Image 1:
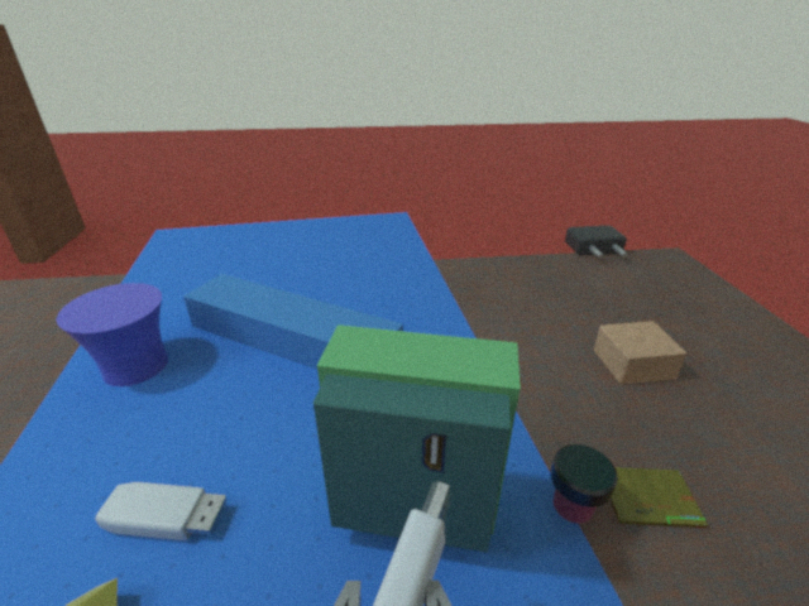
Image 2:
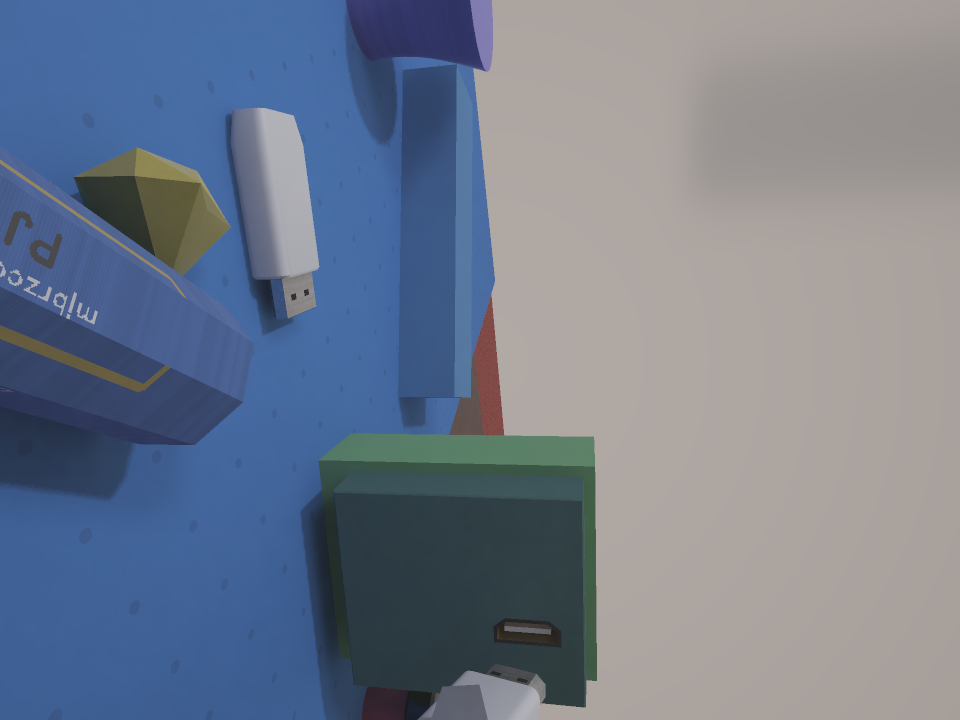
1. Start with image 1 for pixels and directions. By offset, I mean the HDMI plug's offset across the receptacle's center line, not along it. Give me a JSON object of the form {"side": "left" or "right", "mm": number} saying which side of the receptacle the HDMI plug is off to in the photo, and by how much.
{"side": "right", "mm": 3.4}

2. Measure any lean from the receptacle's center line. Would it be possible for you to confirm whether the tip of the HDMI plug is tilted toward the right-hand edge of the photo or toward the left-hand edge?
It is tilted toward the right-hand edge.

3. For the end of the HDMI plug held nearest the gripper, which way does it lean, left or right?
left

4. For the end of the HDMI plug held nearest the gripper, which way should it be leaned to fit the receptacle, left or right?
right

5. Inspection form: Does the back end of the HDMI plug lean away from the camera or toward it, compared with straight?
The back end leans 15° away from the camera.

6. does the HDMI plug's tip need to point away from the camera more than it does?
yes

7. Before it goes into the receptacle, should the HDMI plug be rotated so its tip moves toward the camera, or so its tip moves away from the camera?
It should be rotated so its tip moves away from the camera.

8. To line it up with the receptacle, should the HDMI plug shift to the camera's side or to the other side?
the camera's side

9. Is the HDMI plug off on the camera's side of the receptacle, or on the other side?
the other side

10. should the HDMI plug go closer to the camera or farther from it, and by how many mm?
closer to the camera, 1.4 mm
